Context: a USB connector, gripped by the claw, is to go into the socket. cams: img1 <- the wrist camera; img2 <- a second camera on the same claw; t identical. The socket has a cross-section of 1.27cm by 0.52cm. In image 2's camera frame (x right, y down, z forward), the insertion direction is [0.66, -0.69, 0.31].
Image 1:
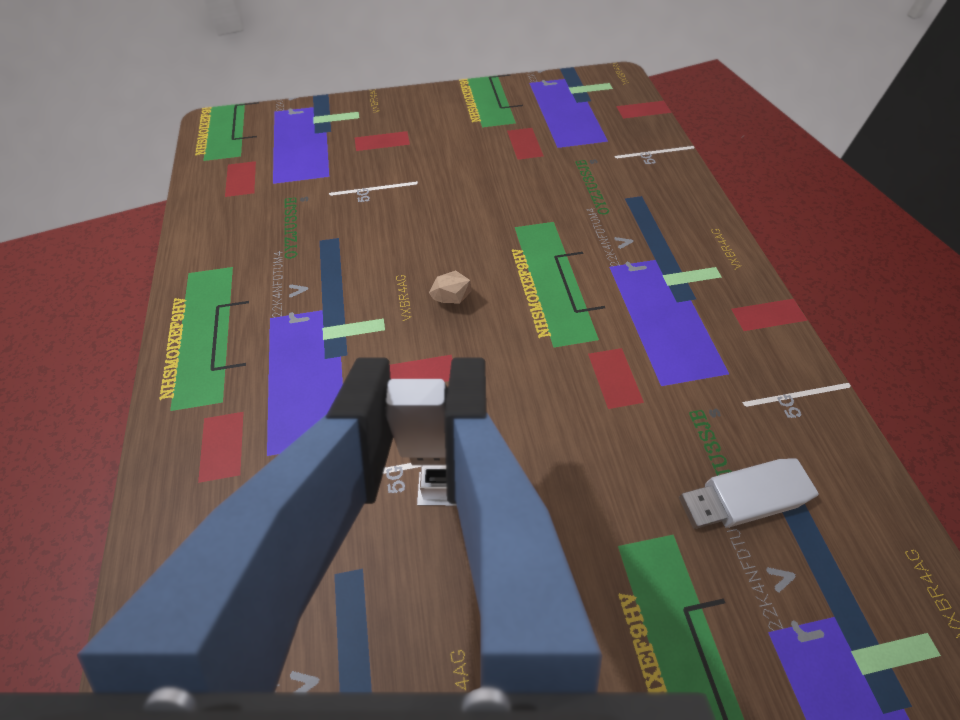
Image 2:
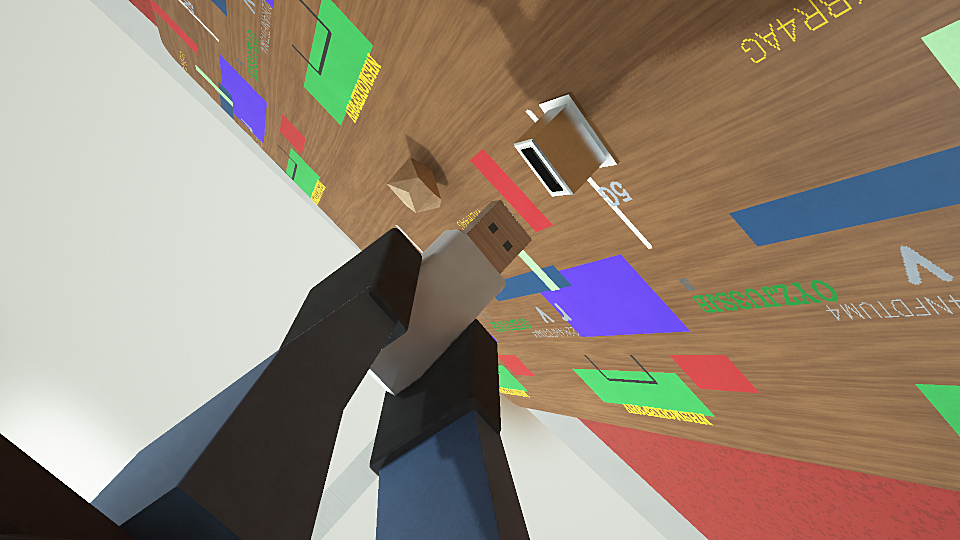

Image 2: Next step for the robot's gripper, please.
Shift the USB connector 3.1 mm left and 2.0 mm to the near side. Then guide it straight in.
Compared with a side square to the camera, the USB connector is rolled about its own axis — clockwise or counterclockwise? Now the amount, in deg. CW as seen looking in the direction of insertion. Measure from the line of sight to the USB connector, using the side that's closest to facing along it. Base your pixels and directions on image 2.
Clockwise, 18.7°
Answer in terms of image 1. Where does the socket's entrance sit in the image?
[443, 476]
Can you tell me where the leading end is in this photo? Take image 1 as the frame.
[430, 459]
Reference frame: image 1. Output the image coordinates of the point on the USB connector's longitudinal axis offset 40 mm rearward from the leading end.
[418, 402]
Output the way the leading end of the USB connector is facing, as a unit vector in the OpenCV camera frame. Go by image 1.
[0.00, 0.53, 0.85]
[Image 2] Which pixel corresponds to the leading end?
[512, 220]
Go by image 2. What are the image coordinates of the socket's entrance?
[542, 170]
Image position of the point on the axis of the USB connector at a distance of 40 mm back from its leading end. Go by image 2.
[387, 348]
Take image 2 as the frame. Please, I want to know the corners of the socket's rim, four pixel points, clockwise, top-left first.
[520, 149], [532, 146], [564, 190], [551, 192]
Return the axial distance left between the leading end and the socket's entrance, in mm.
13.1 mm
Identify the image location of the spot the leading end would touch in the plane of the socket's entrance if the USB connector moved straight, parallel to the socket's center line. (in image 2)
[548, 182]
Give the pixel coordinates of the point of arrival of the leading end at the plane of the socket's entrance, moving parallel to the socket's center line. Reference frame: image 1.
[433, 473]
